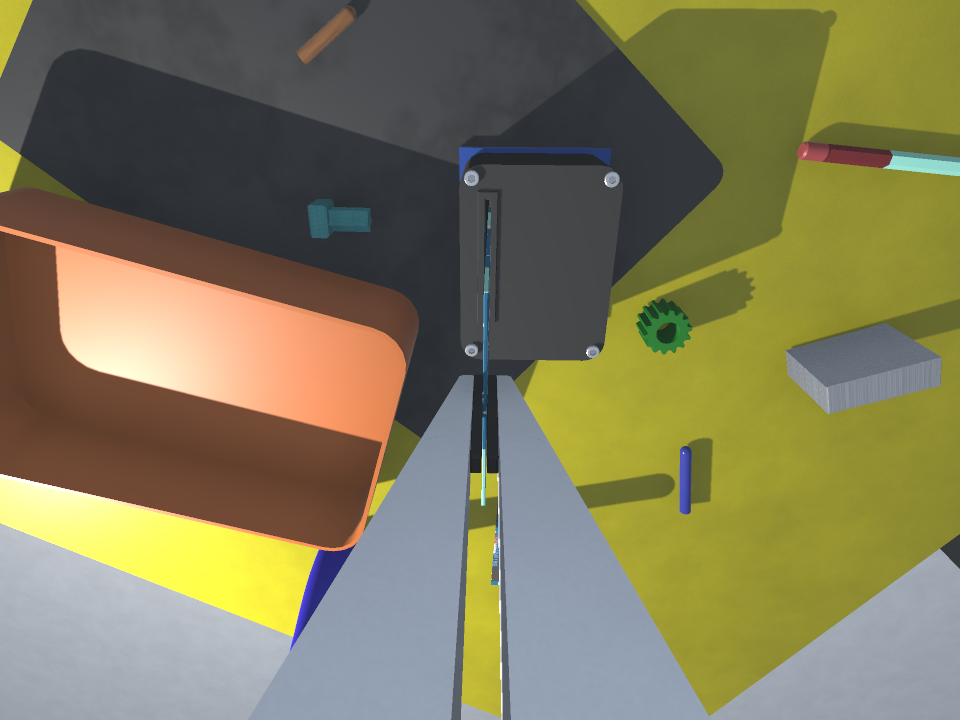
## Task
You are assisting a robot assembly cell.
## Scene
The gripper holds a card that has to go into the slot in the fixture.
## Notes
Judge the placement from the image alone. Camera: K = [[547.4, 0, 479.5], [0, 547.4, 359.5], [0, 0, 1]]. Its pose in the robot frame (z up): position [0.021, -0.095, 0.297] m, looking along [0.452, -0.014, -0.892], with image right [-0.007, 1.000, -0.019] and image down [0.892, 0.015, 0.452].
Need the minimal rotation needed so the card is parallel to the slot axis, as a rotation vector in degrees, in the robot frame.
[0, 0, 0]

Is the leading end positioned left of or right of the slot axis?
Right

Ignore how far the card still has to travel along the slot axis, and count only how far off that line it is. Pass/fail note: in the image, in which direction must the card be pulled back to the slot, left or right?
Left

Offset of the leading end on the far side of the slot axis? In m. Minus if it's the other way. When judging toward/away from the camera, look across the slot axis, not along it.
-0.0093

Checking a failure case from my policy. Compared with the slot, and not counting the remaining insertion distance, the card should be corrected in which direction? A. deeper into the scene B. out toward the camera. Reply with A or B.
A

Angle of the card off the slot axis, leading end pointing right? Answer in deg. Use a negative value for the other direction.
0

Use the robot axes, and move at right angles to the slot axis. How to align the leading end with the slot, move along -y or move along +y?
-y

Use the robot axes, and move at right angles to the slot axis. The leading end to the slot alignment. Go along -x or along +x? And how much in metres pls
0.0093 m +x
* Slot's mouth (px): (487, 260)
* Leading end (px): (488, 282)
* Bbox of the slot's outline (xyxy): [484, 202, 489, 314]
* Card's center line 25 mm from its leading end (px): (487, 308)
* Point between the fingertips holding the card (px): (485, 381)
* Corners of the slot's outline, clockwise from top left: (486, 202), (489, 202), (487, 314), (484, 314)
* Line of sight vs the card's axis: 19°
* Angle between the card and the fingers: 1°
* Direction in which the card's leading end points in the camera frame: [0.02, -0.45, 0.89]
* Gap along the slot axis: 0.0585 m
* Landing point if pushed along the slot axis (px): (489, 240)
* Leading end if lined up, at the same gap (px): (485, 307)
